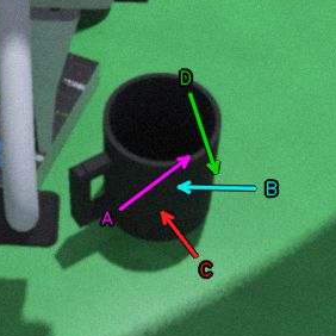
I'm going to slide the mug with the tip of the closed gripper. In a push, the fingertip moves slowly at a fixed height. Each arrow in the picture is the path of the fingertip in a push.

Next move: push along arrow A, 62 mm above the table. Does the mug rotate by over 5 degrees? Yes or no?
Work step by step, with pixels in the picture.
The push goes from (120, 208) to (188, 157).
In the picture, it goes mostly right.
The center of mass is at (151, 167). Projected to the push's height, it's at (152, 145).
The push's line passes below the center of mass.
Pushing right, below the center of mass, turns it counterclockwise.
Answer: Yes
